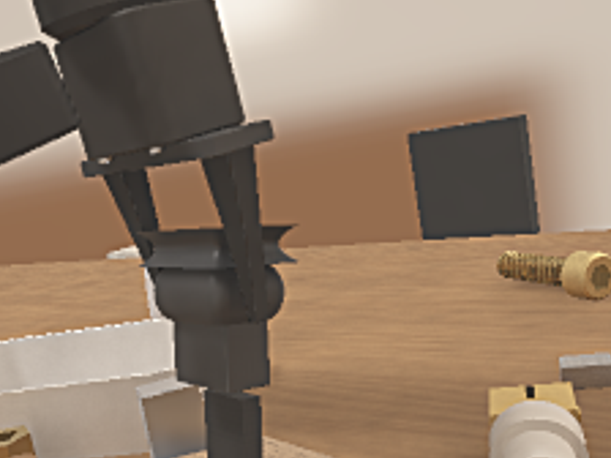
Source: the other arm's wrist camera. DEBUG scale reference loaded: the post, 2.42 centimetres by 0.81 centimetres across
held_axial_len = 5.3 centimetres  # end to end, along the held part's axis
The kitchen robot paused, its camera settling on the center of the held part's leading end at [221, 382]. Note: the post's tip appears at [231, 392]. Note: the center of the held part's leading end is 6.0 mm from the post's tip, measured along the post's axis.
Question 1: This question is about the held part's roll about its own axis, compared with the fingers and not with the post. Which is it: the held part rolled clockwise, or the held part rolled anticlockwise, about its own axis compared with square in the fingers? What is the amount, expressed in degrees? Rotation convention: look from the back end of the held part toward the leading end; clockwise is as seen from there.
clockwise, 1°
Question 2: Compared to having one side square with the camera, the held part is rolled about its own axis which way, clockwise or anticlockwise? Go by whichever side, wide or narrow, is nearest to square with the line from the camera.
anticlockwise
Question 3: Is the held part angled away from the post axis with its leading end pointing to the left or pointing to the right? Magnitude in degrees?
0°
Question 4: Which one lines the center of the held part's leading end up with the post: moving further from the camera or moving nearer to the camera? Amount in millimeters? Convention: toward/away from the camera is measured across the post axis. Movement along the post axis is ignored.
Can't tell exactly from this view: somewhere between 5.0 mm nearer and 14.0 mm further. I'd look again from closer, or from another side.
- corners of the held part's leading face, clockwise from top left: [174, 380], [216, 373], [272, 385], [228, 393]
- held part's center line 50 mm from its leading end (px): [214, 237]
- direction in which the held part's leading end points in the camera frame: [0.05, 1.00, 0.07]
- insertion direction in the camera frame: [0.04, 1.00, 0.08]
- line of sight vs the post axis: 78°
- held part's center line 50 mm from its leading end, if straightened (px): [214, 237]
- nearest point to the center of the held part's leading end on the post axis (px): [230, 376]
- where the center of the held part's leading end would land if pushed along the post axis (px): [222, 400]
